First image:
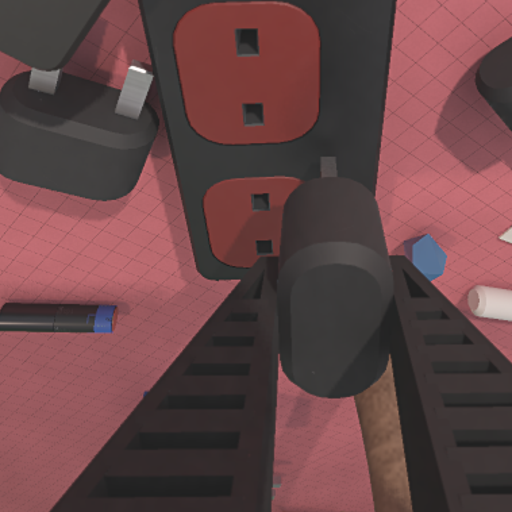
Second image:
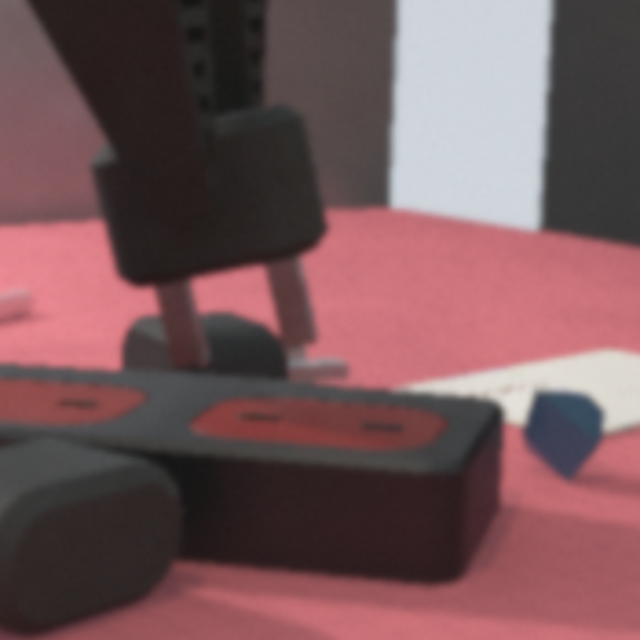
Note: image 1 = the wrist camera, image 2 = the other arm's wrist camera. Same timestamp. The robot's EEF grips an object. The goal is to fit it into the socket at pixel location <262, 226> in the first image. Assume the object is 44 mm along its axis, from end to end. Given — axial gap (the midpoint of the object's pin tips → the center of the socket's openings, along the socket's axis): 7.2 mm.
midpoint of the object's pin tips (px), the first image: (327, 200)
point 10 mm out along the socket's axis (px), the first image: (262, 254)
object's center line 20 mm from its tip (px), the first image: (330, 249)
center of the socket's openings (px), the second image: (320, 421)
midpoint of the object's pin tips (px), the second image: (246, 355)
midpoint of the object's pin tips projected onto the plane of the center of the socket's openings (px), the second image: (245, 393)
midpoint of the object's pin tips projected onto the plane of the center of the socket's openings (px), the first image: (325, 180)
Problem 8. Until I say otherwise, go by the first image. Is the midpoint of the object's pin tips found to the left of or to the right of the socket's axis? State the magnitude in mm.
right, 19 mm
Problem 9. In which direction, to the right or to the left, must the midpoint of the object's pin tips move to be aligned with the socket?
left
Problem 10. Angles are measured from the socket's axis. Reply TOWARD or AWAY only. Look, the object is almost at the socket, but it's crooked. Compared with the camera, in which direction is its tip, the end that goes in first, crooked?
AWAY
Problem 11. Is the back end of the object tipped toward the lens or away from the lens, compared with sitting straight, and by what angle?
Toward the lens, 14°
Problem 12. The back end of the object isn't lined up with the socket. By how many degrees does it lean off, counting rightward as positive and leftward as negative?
-3°
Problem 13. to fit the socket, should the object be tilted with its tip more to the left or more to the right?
left
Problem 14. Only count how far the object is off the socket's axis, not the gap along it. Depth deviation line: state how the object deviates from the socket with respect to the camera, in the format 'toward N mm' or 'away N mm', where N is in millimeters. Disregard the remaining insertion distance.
toward 19 mm
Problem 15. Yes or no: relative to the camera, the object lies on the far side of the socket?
No
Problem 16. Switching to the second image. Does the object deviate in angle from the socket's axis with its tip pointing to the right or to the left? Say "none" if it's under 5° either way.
right
